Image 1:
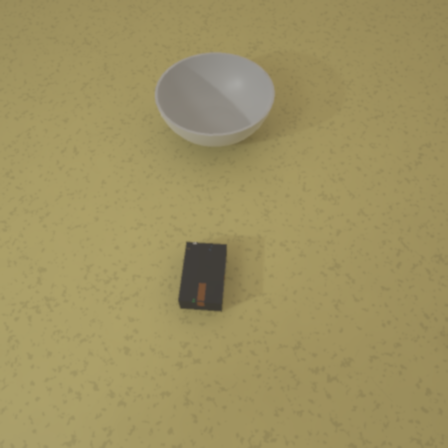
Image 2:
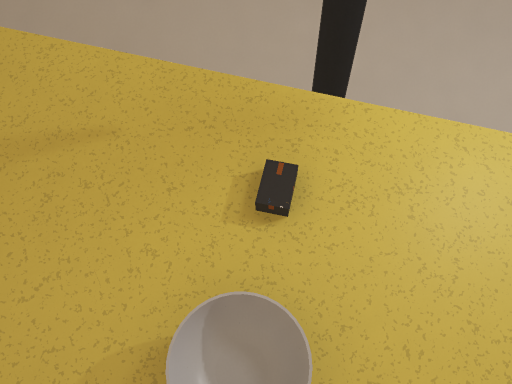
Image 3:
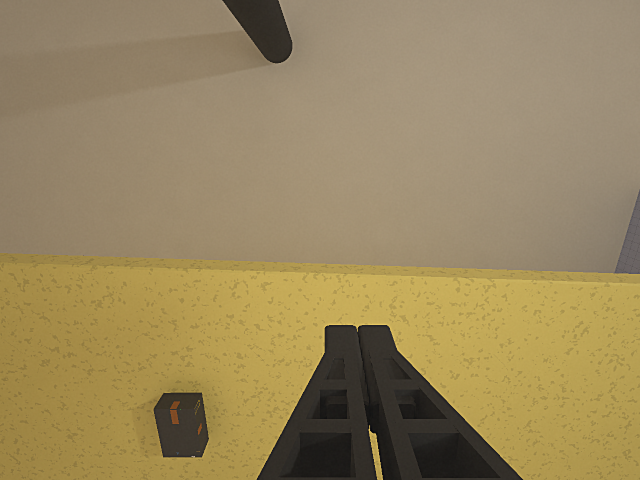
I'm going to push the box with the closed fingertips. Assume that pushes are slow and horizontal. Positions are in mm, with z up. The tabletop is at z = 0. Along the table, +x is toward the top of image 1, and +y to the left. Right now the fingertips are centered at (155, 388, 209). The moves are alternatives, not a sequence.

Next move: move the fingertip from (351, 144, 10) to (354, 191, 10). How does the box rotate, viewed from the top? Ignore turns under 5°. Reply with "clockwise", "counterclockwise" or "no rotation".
clockwise

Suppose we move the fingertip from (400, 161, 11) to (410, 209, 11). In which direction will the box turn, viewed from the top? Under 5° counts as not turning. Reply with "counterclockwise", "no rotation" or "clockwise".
counterclockwise

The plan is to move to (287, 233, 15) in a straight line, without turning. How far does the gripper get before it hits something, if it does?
All the way
